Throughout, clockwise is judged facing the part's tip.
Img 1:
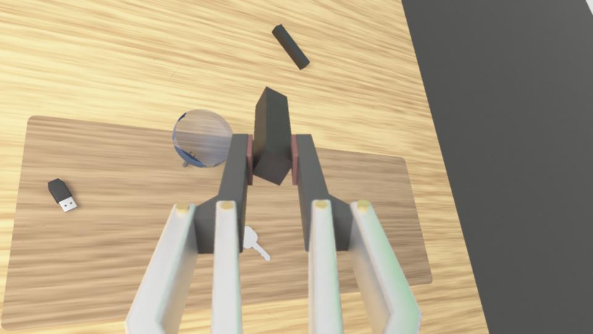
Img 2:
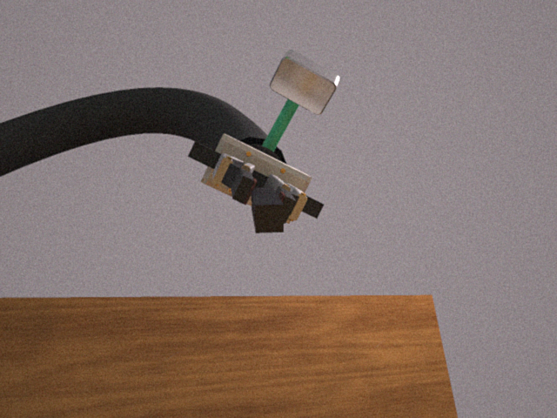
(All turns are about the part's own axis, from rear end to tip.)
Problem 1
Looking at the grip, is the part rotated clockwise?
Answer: No
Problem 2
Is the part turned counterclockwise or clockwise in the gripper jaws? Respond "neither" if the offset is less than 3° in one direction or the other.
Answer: Counterclockwise
